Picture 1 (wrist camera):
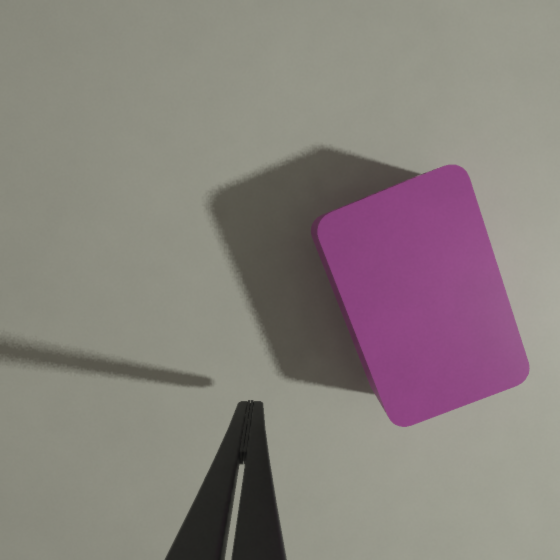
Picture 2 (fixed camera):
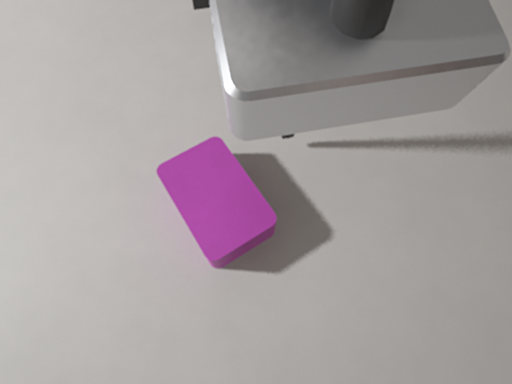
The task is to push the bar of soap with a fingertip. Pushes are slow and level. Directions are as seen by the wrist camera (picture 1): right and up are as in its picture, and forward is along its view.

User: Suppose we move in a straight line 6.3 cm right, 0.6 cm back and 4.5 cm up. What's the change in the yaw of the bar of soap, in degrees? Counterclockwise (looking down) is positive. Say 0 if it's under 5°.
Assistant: 0
